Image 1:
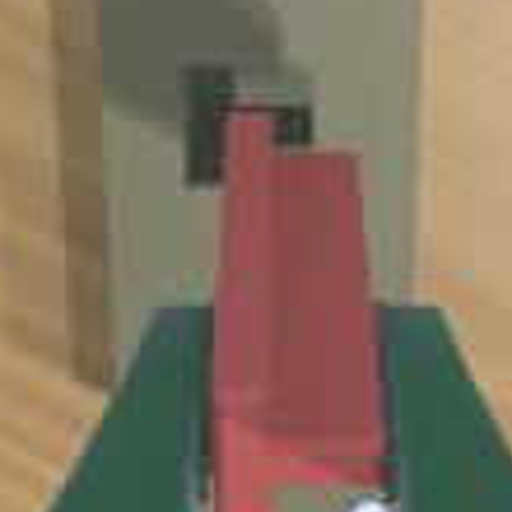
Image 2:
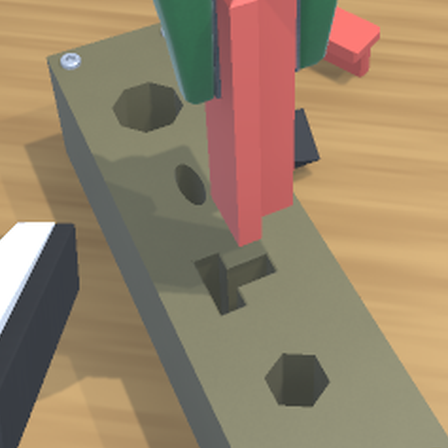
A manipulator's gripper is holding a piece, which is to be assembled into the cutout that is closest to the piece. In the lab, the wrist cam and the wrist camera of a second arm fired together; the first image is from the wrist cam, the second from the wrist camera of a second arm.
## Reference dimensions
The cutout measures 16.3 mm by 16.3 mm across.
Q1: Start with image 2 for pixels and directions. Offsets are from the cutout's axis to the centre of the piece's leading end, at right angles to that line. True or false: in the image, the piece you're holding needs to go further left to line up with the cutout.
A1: True
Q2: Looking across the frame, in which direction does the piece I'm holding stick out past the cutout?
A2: To the right.
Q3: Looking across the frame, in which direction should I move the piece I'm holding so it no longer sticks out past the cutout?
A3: To the left.
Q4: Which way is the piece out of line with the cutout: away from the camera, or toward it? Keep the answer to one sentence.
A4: It is out of line away from the camera.
